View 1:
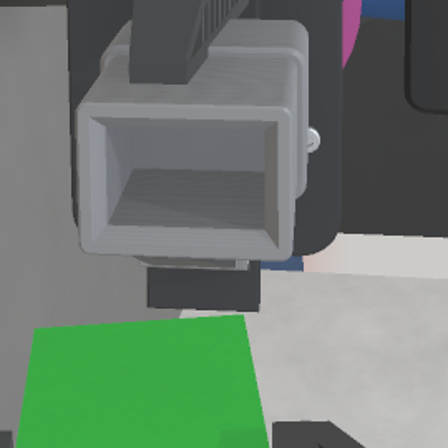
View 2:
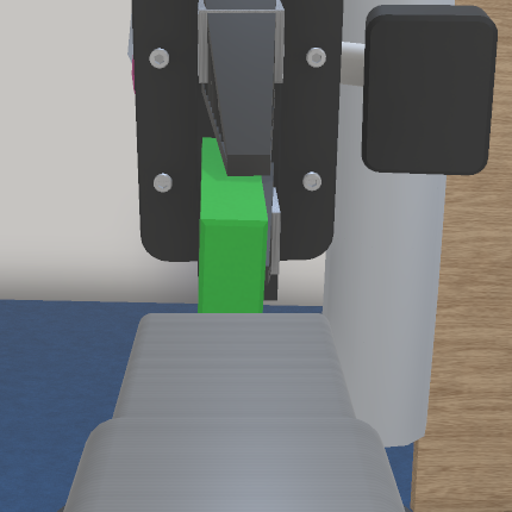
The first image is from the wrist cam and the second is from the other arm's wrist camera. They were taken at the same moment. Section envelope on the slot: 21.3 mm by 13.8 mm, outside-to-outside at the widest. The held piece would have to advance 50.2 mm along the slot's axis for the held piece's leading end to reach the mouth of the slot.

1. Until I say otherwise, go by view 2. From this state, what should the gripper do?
Tilt the held piece's tail end 9° to the far side, pivoting on its tip. Twist it 2° clockwise, as seen from its tail end. Shift the held piece 1.9 mm to the far side. Then slide it straight in.
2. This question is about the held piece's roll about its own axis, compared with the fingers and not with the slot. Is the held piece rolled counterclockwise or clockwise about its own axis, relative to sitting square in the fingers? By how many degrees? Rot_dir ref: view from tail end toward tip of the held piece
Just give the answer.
counterclockwise, 2°
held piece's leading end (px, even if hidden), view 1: (142, 374)
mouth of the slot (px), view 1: (183, 183)
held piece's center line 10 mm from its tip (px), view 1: (144, 437)
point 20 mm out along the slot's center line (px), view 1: (163, 241)
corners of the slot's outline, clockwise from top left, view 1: (102, 130), (264, 134), (264, 235), (104, 230)
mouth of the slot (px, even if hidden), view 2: (234, 431)
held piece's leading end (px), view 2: (232, 272)
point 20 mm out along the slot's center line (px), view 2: (234, 357)
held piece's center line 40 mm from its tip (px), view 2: (227, 184)
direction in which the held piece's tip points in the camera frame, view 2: [0.03, 0.33, -0.94]
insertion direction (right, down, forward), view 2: [0.00, 0.18, -0.98]
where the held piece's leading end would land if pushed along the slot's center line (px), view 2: (231, 415)
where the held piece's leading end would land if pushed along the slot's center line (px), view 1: (198, 185)
